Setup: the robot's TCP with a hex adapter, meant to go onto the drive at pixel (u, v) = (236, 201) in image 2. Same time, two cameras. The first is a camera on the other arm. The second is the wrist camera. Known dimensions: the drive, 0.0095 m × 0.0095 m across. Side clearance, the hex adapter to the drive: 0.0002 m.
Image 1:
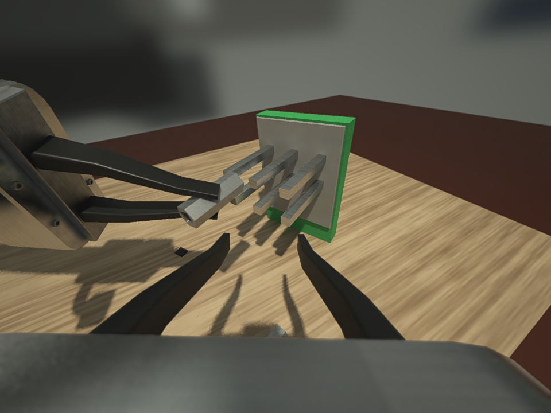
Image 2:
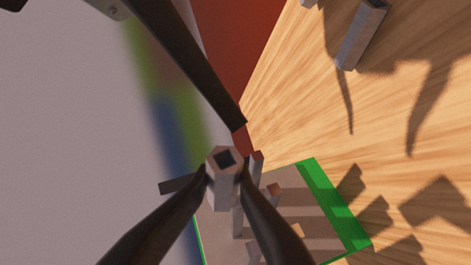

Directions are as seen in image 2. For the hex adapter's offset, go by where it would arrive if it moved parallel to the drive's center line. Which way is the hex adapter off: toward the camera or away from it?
Toward the camera, 5 mm.

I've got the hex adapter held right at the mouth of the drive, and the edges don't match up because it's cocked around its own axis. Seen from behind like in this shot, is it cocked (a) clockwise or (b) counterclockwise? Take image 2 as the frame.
b

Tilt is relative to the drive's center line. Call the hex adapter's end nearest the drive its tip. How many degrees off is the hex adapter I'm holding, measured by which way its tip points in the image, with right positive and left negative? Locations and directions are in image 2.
-4°

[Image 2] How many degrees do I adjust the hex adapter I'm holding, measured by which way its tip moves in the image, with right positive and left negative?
4°

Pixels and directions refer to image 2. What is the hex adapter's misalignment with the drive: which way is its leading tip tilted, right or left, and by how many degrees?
Left, 4 degrees

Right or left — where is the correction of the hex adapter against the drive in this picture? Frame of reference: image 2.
Right

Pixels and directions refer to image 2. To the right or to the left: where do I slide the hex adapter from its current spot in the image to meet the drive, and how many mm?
To the right, 10 mm

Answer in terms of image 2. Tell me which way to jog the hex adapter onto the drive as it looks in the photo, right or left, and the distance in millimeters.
Right, 10 millimeters
